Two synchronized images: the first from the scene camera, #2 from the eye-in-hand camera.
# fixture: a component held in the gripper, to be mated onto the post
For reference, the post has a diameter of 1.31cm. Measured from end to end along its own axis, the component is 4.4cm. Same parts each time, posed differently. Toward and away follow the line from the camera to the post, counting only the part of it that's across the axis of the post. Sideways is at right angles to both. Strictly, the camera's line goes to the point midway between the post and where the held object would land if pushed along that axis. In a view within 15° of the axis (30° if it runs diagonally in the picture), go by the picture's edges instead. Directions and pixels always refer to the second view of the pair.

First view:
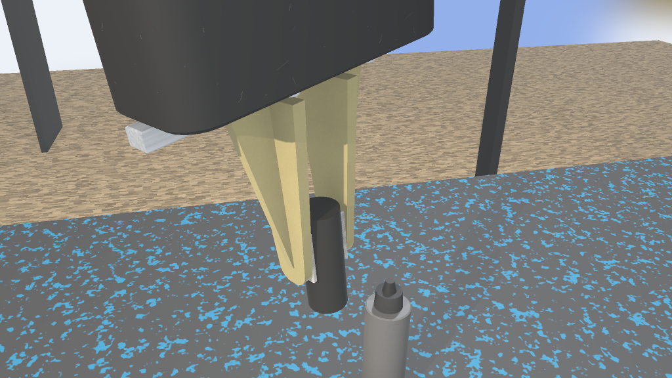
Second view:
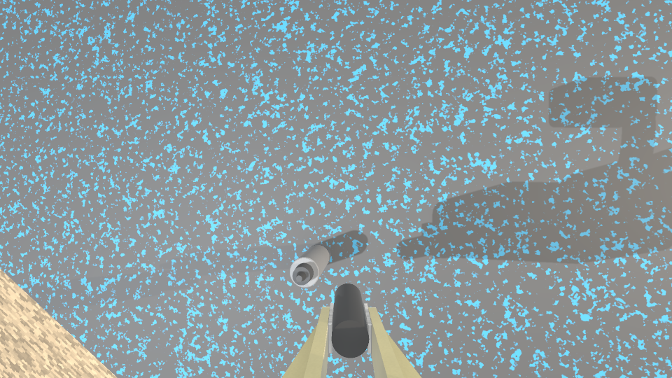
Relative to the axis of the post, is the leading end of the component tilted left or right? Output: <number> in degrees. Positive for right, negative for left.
-6

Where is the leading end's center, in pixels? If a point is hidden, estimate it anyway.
(347, 296)

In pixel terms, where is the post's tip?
(299, 278)

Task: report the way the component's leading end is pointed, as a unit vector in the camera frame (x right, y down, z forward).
[0.02, 0.01, 1.00]

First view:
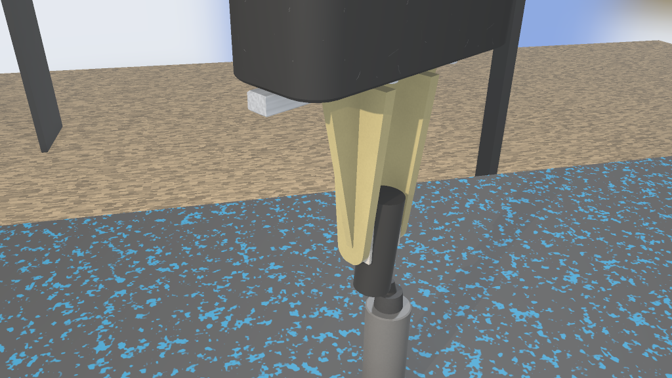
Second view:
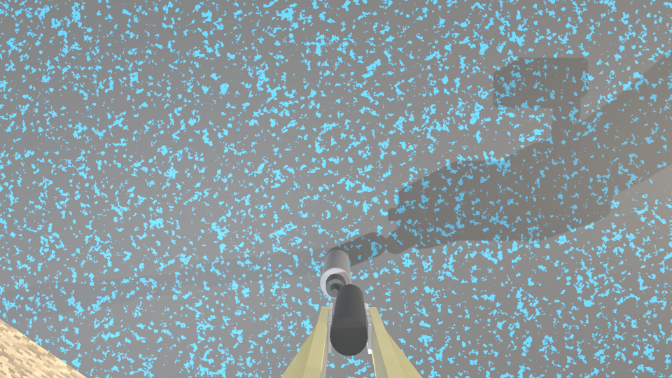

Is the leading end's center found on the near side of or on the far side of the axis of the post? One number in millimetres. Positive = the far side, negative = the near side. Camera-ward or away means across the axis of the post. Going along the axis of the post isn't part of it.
3

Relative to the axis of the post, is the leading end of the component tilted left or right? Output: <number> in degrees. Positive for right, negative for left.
3

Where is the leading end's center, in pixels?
(350, 297)

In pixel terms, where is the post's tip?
(335, 292)

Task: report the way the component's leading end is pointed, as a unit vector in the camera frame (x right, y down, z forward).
[0.07, 0.05, 1.00]

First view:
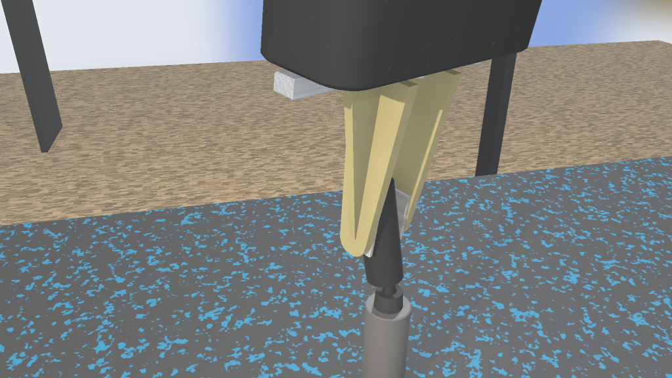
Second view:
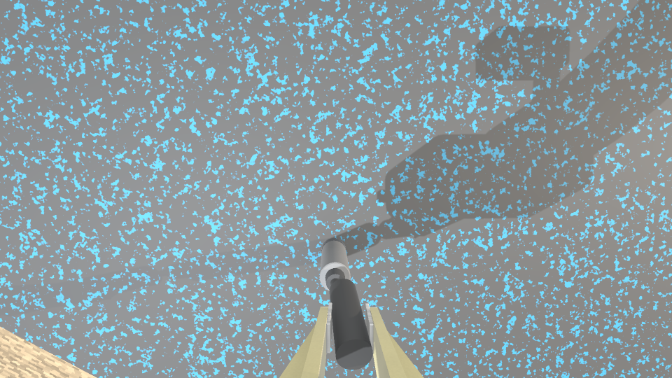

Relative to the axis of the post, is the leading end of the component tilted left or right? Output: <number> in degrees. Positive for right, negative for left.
-3

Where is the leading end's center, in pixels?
(342, 290)

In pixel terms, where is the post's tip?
(335, 287)

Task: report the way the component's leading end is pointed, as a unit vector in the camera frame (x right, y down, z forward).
[-0.09, -0.24, 0.97]
